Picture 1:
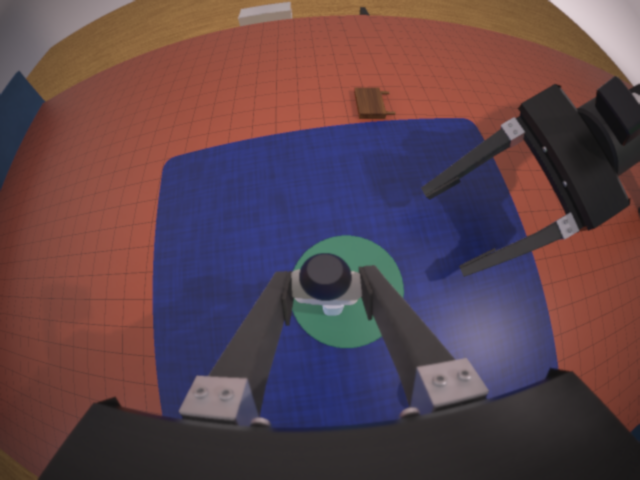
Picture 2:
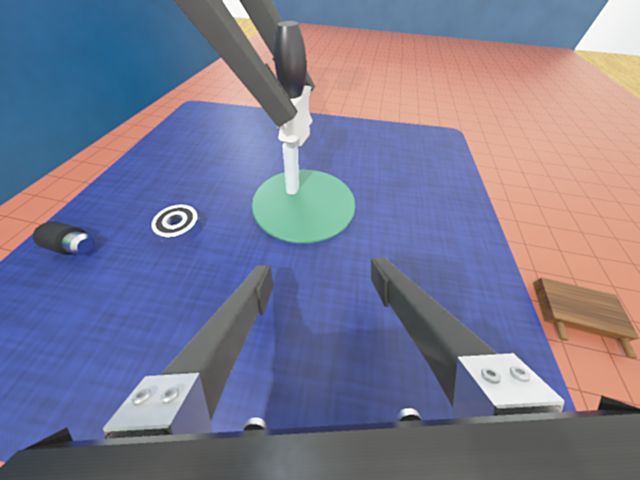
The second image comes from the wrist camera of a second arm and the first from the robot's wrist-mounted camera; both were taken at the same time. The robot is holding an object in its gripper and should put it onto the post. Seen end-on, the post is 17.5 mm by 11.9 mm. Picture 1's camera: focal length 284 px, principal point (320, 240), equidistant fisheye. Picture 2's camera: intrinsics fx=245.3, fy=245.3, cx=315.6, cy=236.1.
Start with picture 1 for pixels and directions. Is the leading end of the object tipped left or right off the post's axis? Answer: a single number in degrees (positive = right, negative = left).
0

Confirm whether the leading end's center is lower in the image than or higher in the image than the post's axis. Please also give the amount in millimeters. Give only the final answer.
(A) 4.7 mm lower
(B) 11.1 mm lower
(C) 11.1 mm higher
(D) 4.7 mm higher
D

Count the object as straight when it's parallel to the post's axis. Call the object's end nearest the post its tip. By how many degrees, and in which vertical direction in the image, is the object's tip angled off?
3° up

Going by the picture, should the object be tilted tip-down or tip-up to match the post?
tip-down

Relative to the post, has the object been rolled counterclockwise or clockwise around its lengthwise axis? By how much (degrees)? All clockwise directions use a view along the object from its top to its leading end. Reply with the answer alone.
Clockwise, 6 degrees

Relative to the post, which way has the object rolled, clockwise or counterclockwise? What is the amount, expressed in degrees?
Clockwise, 6 degrees

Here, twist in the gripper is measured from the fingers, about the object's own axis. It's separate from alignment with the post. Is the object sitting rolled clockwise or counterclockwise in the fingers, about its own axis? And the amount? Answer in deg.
Clockwise, 6 degrees
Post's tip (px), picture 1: (333, 300)
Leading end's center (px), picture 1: (326, 293)
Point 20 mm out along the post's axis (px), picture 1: (334, 295)
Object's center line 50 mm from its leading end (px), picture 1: (325, 281)
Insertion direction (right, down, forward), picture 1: [0.03, 0.35, 0.93]
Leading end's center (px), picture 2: (296, 138)
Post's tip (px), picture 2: (290, 144)
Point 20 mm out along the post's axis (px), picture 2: (288, 123)
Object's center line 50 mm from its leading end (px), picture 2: (291, 77)
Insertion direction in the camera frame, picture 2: [-0.03, 0.62, 0.78]
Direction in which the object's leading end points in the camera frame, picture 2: [0.01, 0.63, 0.78]
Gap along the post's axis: 3.6 mm
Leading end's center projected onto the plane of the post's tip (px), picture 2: (296, 142)
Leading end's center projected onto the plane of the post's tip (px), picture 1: (326, 294)

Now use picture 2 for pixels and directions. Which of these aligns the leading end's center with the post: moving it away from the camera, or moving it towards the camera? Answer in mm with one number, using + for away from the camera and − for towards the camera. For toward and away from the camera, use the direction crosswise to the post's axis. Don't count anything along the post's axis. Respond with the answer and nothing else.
-3.0

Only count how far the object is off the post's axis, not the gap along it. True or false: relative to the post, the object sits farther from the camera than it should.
True

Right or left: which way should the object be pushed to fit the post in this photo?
It should be pushed to the left.
